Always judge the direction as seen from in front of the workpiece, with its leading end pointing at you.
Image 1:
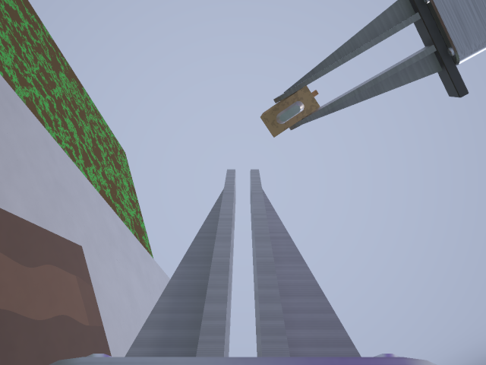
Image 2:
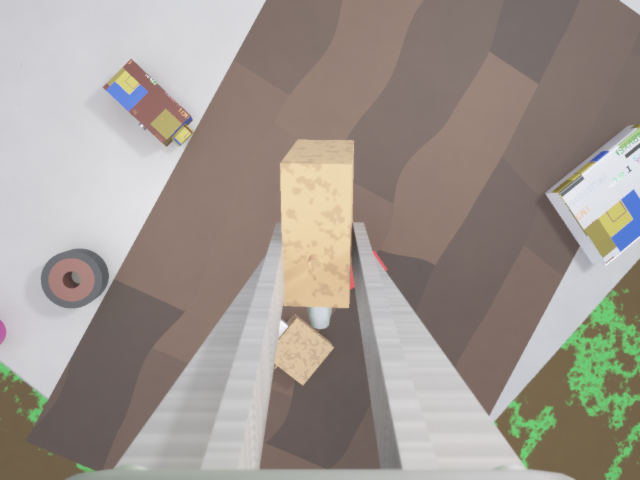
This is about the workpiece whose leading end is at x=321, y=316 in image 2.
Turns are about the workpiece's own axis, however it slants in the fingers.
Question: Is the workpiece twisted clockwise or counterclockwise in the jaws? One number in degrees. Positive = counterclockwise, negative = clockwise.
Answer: 4.2
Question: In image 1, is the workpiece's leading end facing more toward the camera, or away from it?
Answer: Toward
